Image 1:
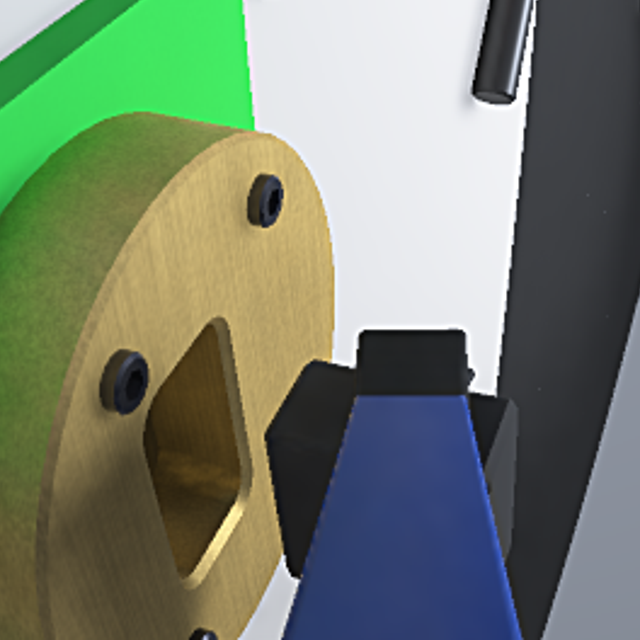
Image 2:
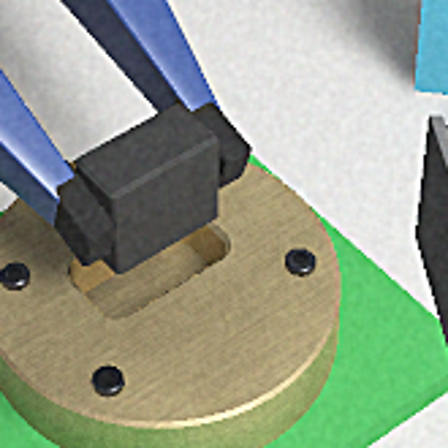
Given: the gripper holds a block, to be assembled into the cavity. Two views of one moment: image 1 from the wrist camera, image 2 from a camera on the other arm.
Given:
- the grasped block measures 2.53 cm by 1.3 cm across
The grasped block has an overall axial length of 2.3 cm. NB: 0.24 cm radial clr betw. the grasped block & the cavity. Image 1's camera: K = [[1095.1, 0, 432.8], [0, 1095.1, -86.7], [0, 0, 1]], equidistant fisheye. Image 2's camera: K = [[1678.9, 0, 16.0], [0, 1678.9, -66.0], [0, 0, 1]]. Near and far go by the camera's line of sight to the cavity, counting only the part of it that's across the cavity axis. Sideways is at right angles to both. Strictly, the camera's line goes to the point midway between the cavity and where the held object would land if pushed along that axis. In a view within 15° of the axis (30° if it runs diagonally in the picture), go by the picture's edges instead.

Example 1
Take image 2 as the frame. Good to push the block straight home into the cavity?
Not yet. Shift the block 2 mm away from the viewer. Then slide it straight in.
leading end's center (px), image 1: [295, 471]
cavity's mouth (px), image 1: [204, 459]
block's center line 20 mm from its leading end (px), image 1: [473, 512]
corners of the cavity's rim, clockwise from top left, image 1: [221, 311], [252, 489], [190, 594], [143, 419]
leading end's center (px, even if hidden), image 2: [150, 228]
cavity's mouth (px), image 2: [146, 255]
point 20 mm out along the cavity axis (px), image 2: [143, 187]
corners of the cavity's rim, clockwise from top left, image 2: [60, 264], [179, 195], [233, 247], [112, 320]
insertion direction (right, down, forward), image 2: [0.08, 0.78, 0.62]
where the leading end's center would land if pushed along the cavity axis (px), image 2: [152, 262]
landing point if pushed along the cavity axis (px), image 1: [212, 448]
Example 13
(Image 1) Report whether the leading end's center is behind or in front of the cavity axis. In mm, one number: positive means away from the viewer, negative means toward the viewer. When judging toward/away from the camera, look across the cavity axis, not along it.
+1
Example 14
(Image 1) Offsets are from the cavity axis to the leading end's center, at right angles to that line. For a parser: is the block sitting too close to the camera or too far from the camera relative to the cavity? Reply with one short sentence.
It is too far from the camera.
